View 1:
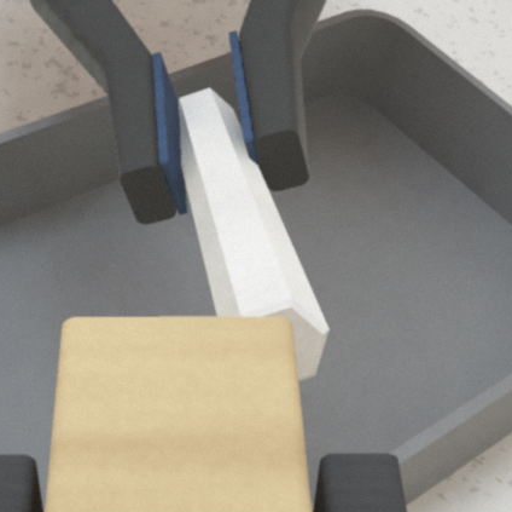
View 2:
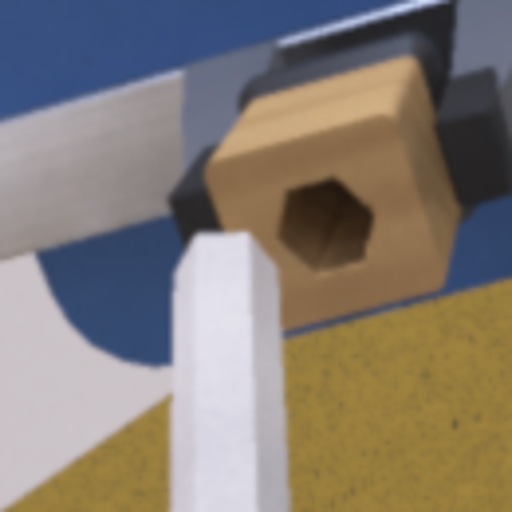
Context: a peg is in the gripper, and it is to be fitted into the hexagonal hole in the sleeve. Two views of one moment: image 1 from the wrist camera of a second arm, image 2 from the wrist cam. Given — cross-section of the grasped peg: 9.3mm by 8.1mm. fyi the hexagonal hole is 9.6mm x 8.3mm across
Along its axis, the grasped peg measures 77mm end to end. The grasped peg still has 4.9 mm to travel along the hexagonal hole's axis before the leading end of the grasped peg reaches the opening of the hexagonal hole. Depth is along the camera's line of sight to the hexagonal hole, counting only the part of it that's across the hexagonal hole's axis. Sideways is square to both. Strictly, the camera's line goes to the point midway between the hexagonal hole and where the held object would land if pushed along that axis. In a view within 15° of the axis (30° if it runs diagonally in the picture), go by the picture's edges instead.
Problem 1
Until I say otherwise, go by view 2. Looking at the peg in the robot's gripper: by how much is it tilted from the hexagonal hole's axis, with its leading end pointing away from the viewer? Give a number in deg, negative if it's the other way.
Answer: -11.4
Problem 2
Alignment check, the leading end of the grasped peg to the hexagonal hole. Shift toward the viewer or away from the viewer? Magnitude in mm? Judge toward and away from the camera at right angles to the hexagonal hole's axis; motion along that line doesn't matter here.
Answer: toward, 6.3 mm
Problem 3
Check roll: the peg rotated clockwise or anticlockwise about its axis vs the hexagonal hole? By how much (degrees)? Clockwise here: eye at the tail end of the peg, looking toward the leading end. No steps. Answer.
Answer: clockwise, 16.7°
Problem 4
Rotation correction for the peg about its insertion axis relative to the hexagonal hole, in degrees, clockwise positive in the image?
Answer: -16.7
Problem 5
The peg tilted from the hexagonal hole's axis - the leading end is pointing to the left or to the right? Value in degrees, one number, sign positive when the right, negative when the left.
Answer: -16.4
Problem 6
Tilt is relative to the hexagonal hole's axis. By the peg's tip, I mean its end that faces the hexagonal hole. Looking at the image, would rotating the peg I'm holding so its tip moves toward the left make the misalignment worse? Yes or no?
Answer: Yes
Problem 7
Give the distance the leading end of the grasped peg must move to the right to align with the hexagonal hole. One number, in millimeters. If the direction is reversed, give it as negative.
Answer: +6.4
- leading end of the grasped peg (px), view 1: x=279, y=348
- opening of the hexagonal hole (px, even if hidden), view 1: x=177, y=389
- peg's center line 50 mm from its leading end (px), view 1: x=221, y=174
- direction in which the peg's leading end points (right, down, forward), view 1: [0.06, 0.45, -0.89]
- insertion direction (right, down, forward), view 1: [0.00, 0.72, -0.69]
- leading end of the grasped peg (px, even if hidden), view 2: x=226, y=267
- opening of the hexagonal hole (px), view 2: x=325, y=227
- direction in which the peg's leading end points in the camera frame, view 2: [-0.12, -0.71, 0.69]
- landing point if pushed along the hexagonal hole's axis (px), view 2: x=235, y=251
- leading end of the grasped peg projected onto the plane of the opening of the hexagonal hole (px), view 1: x=282, y=389
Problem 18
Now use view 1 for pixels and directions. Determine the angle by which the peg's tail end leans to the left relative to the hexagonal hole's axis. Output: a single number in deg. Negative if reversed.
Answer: +5.0
